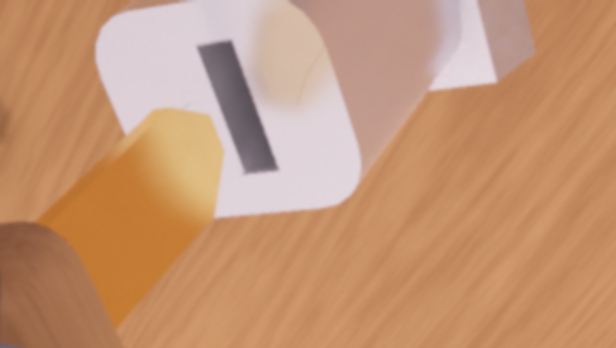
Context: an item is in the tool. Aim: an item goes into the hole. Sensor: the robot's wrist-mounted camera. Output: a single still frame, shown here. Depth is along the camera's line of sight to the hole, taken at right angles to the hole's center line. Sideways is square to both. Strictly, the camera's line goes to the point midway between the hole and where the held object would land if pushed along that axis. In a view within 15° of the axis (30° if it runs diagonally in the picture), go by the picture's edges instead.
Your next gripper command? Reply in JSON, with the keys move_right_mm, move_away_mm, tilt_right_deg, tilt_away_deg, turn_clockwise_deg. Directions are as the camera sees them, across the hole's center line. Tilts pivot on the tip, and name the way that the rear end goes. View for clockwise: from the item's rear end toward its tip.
{"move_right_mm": 0.0, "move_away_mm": 0.0, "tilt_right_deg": 0, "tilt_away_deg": 0, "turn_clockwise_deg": 0}

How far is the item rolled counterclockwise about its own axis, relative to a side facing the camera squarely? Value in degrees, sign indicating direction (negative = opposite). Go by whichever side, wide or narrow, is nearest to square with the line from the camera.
-31
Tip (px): (213, 133)
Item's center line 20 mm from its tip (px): (138, 212)
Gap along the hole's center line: 6.8 mm
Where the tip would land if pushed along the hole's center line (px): (236, 109)
